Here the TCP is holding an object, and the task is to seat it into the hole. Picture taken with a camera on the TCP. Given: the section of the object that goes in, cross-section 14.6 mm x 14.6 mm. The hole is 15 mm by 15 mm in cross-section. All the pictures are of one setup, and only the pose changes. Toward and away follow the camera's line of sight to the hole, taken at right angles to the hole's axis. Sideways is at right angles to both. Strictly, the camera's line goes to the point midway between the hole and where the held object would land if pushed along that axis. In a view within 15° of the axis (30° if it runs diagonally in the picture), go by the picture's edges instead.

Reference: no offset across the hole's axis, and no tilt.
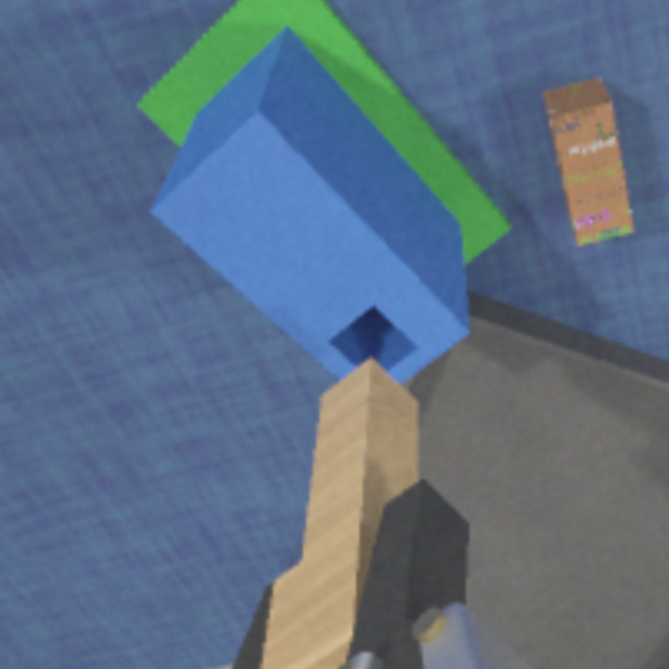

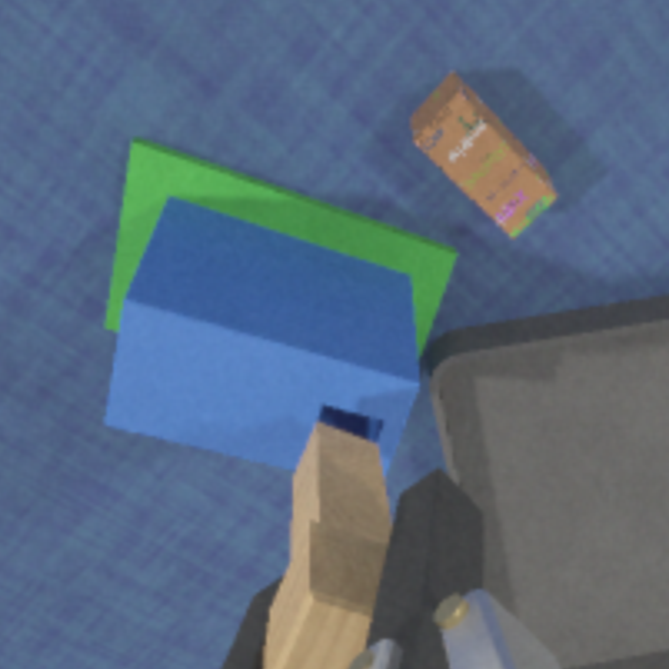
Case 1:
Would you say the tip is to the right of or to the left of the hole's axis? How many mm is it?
2.0 mm left
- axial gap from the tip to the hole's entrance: 11.8 mm

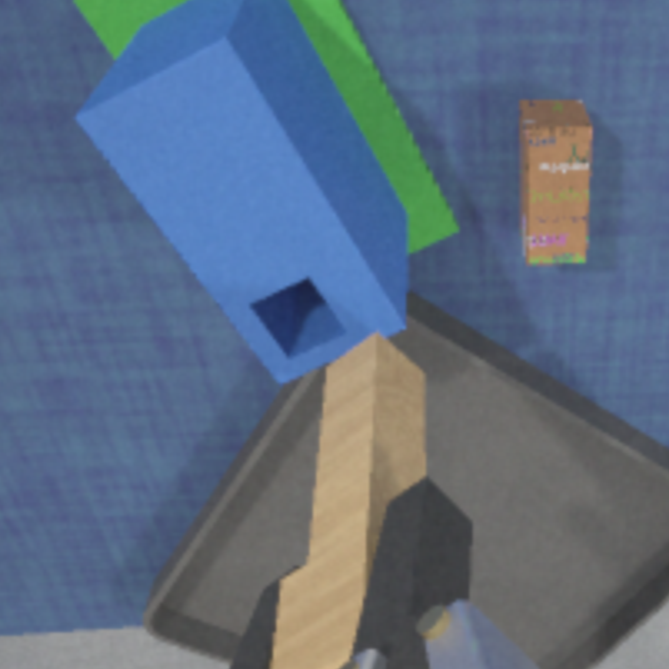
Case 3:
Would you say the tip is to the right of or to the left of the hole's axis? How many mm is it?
17.3 mm right
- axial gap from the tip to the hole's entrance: 10.5 mm

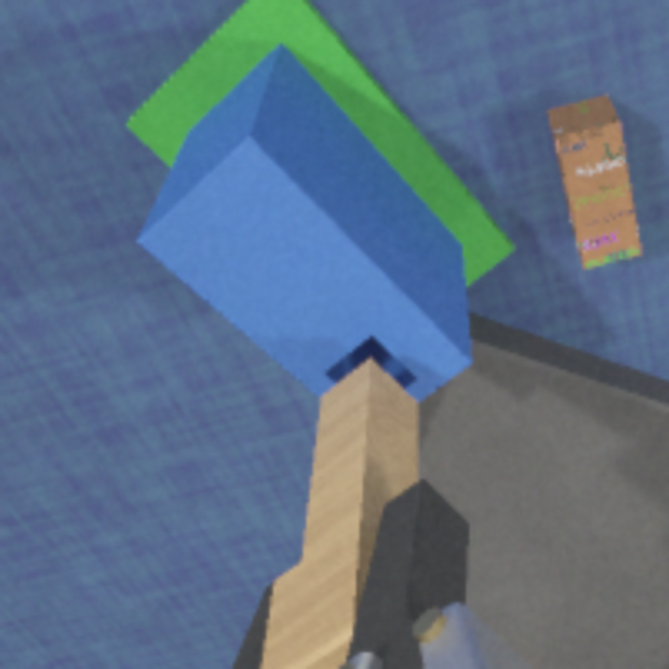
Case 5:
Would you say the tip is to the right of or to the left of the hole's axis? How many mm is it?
0.0 mm
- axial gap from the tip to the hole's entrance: 8.2 mm

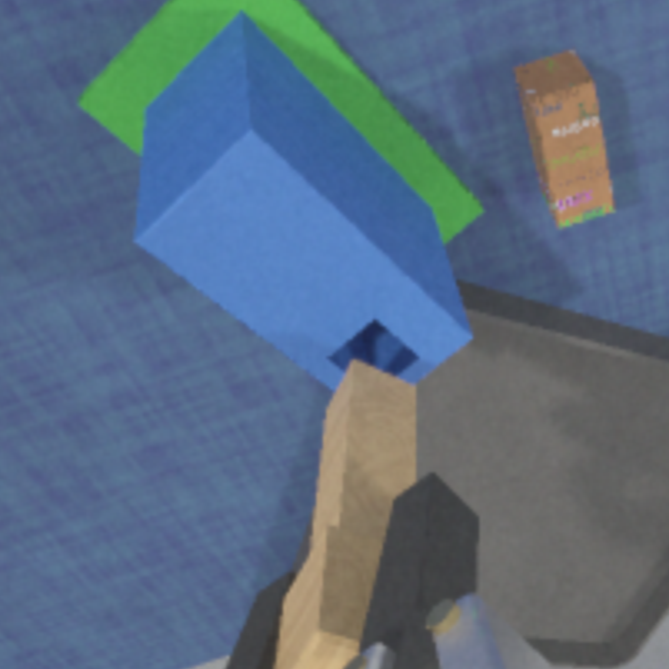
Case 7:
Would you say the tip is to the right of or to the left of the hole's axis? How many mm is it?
2.2 mm left
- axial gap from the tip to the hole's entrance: 11.3 mm

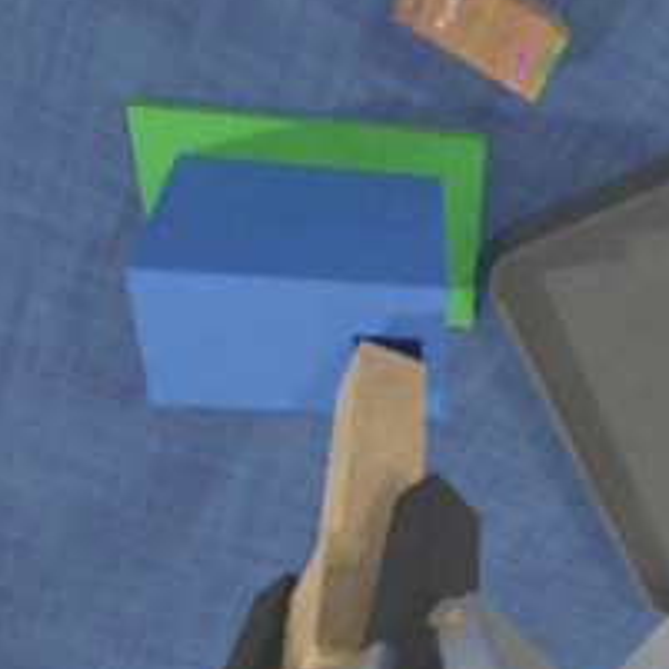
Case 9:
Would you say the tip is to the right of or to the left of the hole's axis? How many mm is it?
1.2 mm left
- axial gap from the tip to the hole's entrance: 5.7 mm

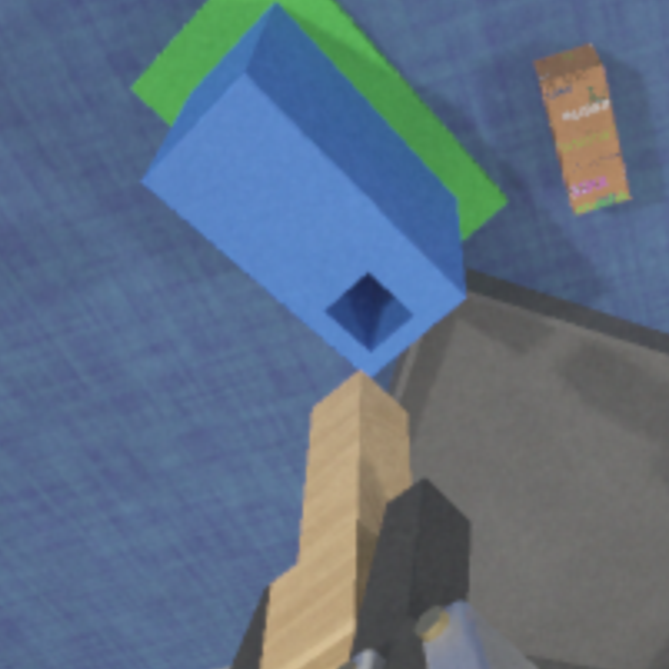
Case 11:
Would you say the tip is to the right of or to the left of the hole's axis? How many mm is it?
0.6 mm left
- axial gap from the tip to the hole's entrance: 25.3 mm

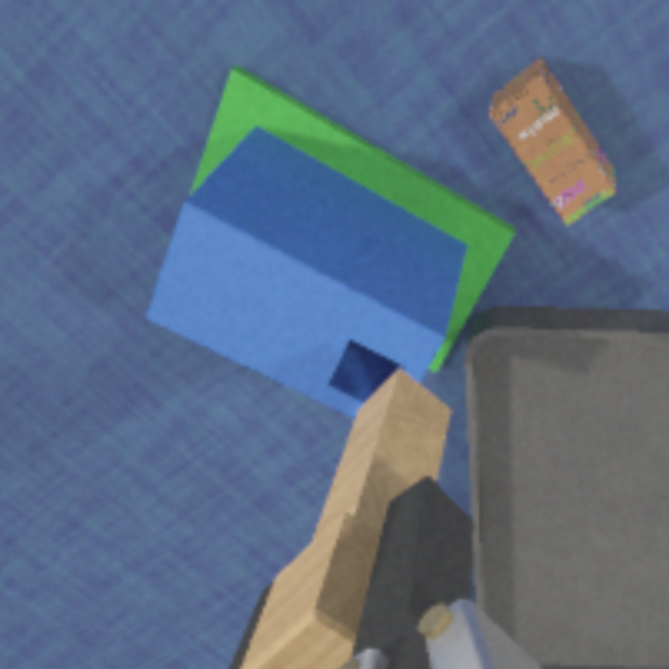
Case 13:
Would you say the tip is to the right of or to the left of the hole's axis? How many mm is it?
10.8 mm right
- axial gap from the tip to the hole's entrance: 27.4 mm
